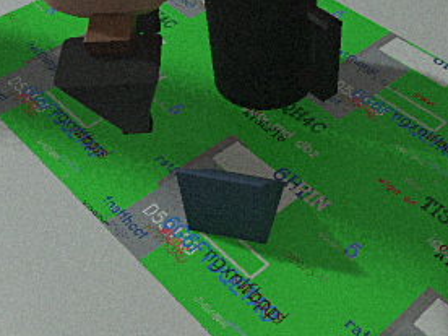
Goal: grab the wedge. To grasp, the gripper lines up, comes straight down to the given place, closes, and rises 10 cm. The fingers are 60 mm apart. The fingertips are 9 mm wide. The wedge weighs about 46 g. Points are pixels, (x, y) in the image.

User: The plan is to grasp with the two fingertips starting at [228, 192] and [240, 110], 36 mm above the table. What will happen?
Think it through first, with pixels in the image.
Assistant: Way in: a finger hits the wedge at [237, 179].
Answer: A finger hits the wedge on the way in.
